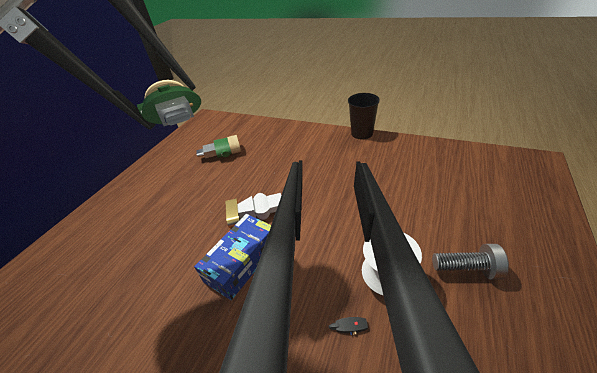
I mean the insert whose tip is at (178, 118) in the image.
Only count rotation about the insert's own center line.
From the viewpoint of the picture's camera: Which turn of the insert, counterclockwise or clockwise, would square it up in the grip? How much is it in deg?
26° counterclockwise
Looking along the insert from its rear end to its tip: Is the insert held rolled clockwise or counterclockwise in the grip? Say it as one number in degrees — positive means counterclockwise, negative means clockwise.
26
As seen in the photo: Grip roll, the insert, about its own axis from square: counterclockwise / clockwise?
clockwise
